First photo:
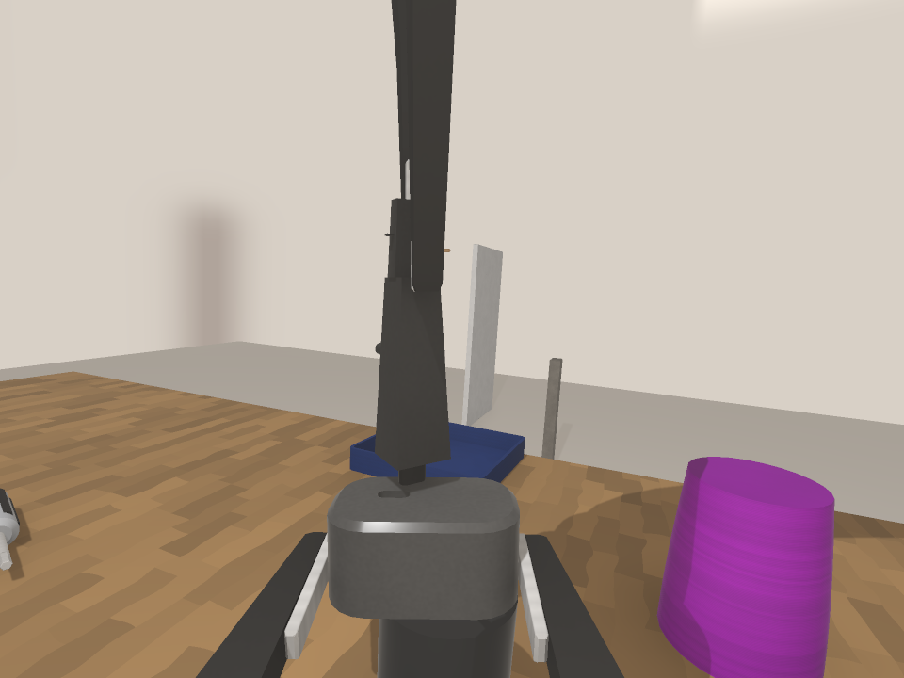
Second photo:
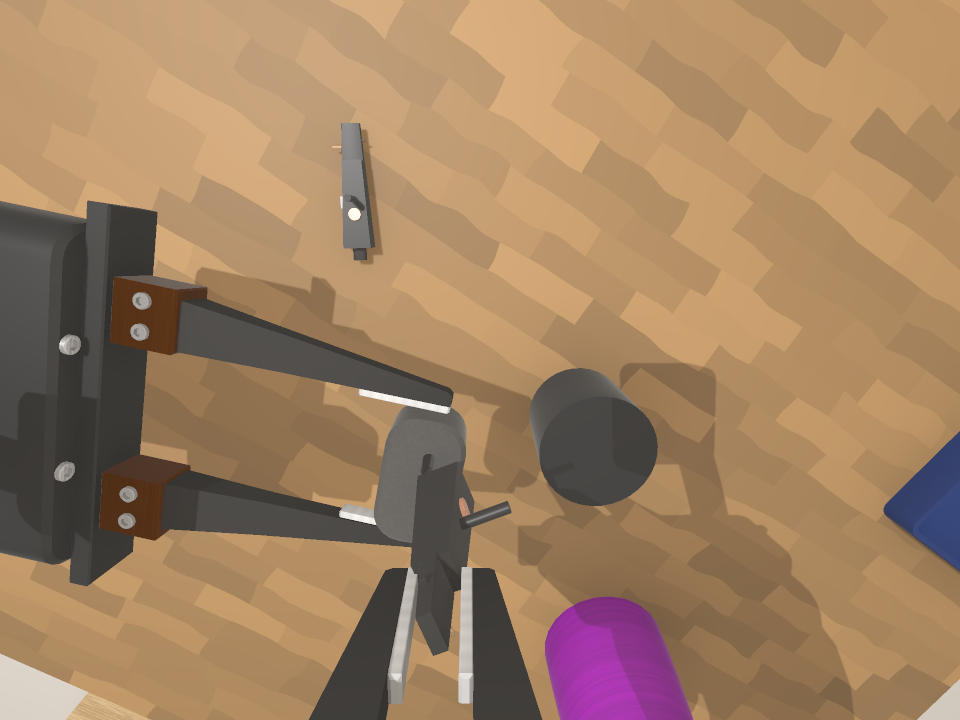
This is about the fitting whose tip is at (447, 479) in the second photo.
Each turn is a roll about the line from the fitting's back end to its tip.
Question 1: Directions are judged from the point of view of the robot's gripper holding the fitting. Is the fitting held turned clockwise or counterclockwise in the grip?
Counterclockwise
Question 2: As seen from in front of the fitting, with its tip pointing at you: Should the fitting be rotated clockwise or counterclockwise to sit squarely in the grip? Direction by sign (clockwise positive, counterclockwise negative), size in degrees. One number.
-21.5
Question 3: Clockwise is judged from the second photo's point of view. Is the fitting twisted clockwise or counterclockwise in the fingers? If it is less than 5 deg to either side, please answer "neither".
Counterclockwise
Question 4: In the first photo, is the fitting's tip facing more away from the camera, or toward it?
Away
